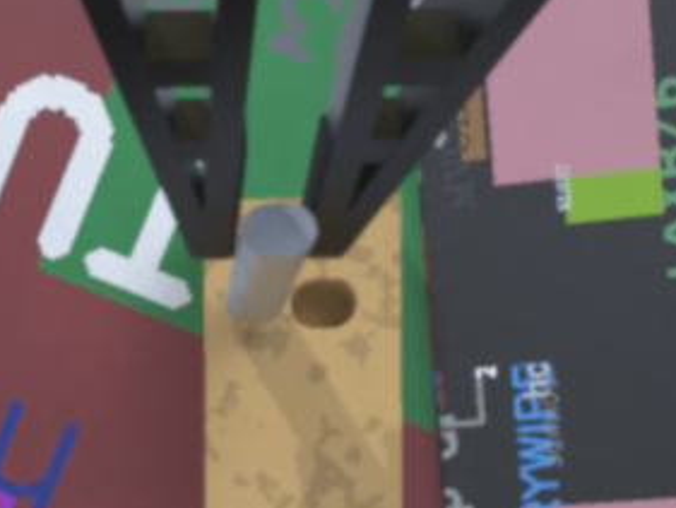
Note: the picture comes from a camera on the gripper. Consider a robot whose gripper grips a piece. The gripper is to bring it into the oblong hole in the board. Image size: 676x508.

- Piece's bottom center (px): (254,302)
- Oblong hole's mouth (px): (323,304)
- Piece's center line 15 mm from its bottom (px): (266,266)
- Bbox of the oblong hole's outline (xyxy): [291, 280, 355, 328]
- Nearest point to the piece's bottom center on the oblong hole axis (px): (324,301)
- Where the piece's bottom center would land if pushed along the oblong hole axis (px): (254,306)
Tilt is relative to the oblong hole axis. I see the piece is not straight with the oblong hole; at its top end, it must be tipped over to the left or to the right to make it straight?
It must be tipped to the left.
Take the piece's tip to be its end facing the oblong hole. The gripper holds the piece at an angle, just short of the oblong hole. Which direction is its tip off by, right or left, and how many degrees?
Left, 6.8 degrees
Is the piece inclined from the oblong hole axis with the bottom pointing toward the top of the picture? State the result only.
No
